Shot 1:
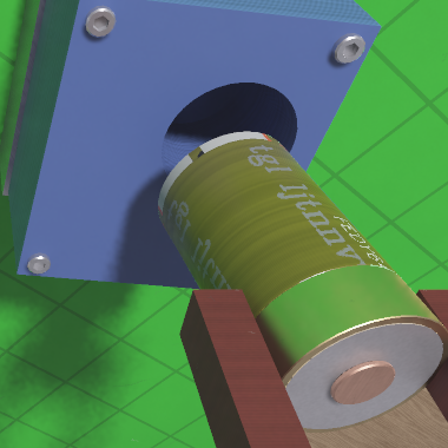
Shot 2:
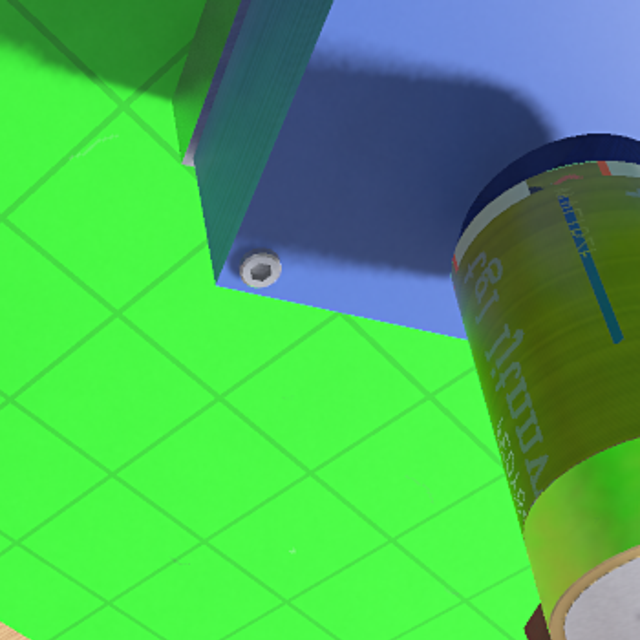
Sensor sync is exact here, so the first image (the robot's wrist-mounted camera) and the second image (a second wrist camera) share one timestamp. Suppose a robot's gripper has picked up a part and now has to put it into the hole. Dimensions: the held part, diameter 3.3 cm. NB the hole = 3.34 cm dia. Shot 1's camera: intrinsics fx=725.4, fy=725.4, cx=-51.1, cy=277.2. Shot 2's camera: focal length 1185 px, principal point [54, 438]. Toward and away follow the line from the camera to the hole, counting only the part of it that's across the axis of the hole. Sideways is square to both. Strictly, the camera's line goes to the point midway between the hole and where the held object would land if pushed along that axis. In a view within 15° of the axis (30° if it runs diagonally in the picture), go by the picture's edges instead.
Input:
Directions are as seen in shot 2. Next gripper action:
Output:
Tilt the part's back end 6° right and 5° toward the camera, pivoting on its leading end. Move the part 1.4 mm right and 6.5 mm away from the camera. Then slide it straight in.

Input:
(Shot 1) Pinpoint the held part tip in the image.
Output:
[222, 189]

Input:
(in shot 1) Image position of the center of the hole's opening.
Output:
[228, 143]

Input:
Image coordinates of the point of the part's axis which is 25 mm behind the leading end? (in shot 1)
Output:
[270, 254]

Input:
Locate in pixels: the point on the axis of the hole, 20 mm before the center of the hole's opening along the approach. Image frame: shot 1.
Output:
[252, 188]

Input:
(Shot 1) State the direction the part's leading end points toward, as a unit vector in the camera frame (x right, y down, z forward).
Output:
[-0.14, -0.67, 0.73]

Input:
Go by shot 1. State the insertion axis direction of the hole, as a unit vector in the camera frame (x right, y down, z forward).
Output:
[0.00, -0.67, 0.74]

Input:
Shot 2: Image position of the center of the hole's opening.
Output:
[566, 230]

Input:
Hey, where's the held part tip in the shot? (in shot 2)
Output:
[567, 251]

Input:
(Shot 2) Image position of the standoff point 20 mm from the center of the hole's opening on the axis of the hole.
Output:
[611, 305]

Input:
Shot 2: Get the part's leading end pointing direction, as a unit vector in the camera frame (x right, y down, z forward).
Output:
[0.03, -0.77, 0.64]

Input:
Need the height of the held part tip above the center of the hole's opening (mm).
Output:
12.3 mm

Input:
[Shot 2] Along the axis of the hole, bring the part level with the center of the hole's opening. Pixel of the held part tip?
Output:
[541, 207]

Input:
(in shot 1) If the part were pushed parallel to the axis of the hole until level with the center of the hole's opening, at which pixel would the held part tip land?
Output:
[209, 161]
